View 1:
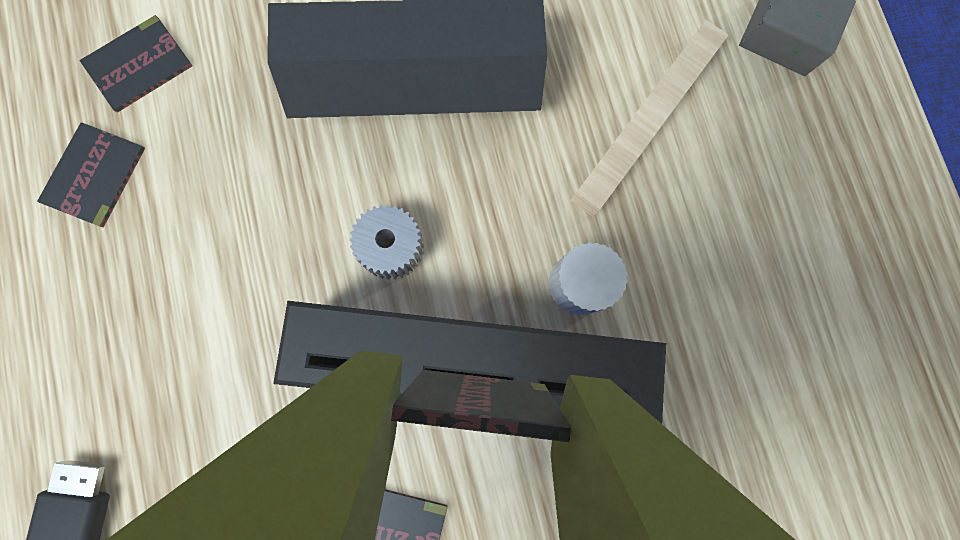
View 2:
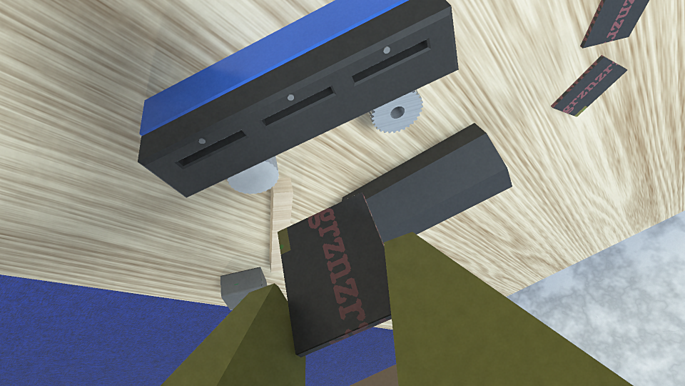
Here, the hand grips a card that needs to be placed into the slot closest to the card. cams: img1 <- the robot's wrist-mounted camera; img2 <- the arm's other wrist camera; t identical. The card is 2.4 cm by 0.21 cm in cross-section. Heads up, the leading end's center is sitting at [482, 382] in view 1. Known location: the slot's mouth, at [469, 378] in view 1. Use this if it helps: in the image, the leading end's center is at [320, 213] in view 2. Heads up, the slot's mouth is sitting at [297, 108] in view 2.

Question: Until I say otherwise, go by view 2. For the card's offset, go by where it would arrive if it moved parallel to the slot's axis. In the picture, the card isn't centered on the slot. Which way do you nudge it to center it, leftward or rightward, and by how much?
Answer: Rightward, 1.4 mm

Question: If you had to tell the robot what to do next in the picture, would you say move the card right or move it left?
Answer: I'd say move it right.

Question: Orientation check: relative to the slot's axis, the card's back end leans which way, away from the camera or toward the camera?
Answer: Toward

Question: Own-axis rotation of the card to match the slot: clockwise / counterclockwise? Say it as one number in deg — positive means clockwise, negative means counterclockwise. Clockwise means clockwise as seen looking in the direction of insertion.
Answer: 0

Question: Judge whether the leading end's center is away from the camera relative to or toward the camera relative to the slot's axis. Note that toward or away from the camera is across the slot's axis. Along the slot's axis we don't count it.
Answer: Away

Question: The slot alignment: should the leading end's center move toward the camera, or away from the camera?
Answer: Toward
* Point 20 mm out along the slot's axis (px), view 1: [470, 383]
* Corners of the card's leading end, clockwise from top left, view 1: [422, 369], [544, 383], [543, 394], [421, 380]
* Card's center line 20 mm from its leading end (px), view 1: [481, 404]
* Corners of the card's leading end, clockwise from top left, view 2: [277, 231], [361, 191], [364, 196], [281, 235]
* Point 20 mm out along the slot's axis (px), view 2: [309, 151]
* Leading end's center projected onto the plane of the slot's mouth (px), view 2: [294, 114]
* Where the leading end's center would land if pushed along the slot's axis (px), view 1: [476, 371]

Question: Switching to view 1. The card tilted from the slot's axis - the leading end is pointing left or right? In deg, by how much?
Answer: Right, 3°

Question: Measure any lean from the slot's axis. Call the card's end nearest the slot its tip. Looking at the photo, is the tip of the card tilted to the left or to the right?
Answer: To the right.
